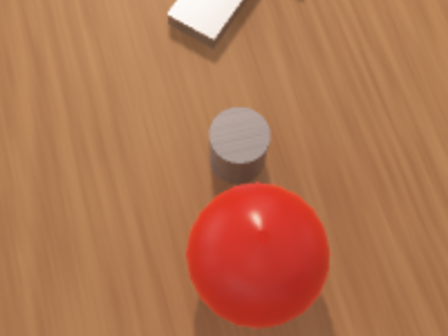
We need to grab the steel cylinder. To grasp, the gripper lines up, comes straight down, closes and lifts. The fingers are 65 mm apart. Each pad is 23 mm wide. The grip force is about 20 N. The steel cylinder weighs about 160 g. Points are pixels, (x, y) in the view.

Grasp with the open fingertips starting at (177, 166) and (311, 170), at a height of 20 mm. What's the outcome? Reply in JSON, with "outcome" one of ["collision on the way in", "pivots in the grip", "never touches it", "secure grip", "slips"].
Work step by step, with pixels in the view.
Way in: clear.
The fingers overlap it by 11 mm from their tips.
Width at the pads: 27 mm
Once gripped, the pads press on it about 10° from head-on.
Weight: about 160 g
Center of mass: (238, 146), 9 mm horizontally from the middle of where it's gripped
The pads can hold that.
Answer: {"outcome": "secure grip"}
